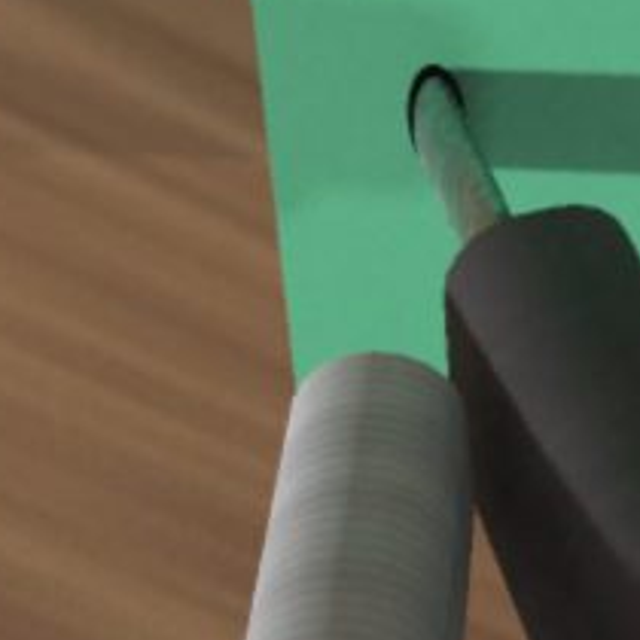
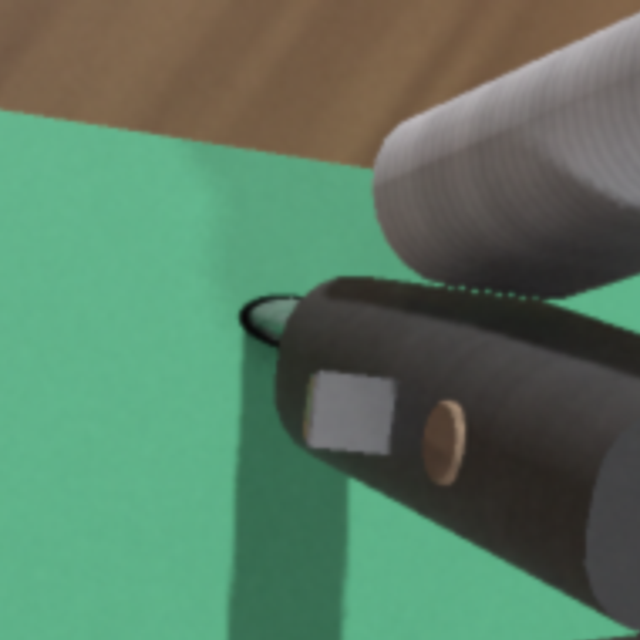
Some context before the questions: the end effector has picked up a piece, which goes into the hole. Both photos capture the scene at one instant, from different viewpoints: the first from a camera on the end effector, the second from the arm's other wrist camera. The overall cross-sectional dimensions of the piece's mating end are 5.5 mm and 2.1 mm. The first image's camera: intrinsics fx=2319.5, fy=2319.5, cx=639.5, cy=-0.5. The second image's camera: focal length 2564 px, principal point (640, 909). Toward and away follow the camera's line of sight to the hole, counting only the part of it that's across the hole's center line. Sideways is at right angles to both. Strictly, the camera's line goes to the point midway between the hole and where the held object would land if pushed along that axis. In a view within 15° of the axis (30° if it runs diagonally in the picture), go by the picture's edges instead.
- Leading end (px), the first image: (436, 124)
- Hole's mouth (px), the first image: (436, 118)
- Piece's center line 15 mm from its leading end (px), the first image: (540, 350)
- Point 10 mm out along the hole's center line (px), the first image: (420, 269)
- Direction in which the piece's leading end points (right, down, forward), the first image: [-0.34, -0.54, 0.77]
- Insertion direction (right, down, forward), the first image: [0.00, -0.57, 0.82]
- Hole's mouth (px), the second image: (300, 324)
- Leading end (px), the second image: (305, 322)
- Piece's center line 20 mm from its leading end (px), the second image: (493, 404)
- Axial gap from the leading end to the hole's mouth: 0.5 mm
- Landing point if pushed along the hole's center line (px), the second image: (301, 324)
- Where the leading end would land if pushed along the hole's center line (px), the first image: (436, 117)
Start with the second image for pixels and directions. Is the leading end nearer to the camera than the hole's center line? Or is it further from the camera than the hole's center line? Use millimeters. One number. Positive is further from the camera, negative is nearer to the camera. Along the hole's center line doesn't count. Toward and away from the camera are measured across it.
0.0
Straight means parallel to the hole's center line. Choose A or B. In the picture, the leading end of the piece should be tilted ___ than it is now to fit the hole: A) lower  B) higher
A
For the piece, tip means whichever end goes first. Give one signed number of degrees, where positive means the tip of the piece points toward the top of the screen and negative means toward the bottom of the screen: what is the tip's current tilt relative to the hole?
17
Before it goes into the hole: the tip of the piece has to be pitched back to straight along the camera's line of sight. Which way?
Toward the lens
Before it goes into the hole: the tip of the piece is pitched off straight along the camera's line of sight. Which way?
Away from the lens
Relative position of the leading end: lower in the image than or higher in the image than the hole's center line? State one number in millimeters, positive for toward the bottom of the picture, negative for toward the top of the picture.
0.0
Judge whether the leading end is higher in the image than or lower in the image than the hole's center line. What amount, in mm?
0.0 mm
